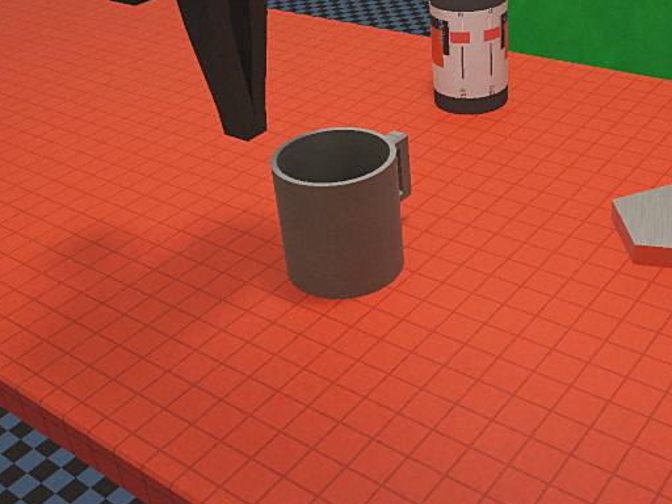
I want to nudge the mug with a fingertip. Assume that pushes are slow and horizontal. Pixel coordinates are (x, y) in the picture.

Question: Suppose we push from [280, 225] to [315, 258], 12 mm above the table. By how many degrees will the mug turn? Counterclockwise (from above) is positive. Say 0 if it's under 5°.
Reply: 26
